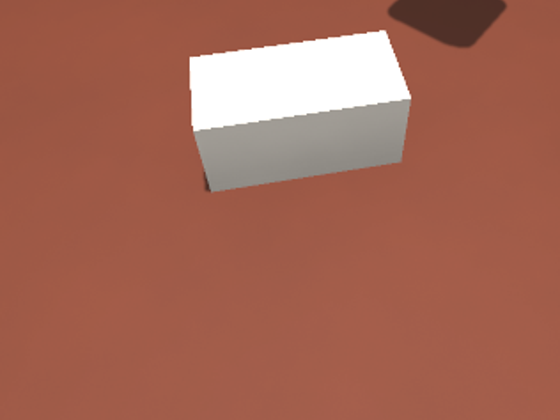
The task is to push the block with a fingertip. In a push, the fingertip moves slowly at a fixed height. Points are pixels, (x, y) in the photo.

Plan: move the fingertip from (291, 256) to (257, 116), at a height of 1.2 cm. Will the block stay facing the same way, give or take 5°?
No

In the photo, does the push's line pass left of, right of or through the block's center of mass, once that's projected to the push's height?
Left of it

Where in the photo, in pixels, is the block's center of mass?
(298, 111)

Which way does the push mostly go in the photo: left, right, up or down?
up
